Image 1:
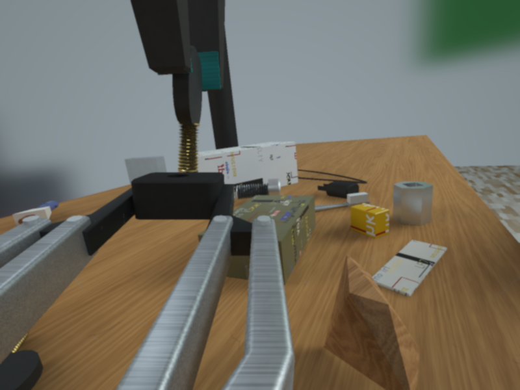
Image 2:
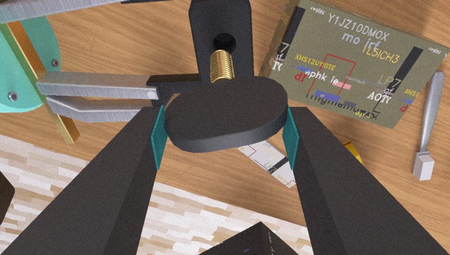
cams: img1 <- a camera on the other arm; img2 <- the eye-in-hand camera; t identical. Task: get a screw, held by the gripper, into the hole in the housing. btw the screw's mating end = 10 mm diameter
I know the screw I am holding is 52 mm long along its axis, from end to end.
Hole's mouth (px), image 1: (178, 175)
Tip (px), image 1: (188, 170)
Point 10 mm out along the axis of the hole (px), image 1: (176, 155)
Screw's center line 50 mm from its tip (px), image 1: (190, 57)
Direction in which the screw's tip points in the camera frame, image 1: [-0.08, 0.97, 0.21]
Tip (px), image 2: (220, 59)
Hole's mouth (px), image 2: (224, 44)
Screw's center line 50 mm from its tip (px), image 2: (227, 137)
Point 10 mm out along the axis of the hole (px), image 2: (224, 53)
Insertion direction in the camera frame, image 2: [-0.02, -0.61, 0.79]
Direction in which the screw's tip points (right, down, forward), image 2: [-0.05, -0.67, 0.74]
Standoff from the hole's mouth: 2.7 mm
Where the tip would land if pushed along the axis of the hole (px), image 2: (220, 56)
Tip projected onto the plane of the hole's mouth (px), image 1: (188, 176)
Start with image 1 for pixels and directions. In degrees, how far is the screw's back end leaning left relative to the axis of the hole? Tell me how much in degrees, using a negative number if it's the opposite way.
-5
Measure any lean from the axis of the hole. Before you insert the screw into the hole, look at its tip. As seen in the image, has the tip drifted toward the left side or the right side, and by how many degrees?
The left side, 5 degrees
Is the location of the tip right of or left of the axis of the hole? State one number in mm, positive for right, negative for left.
4.7
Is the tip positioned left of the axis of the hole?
No
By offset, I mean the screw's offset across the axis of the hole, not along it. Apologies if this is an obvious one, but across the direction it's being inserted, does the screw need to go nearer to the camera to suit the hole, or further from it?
further
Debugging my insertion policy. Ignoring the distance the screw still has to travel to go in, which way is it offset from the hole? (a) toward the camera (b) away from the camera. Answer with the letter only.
a
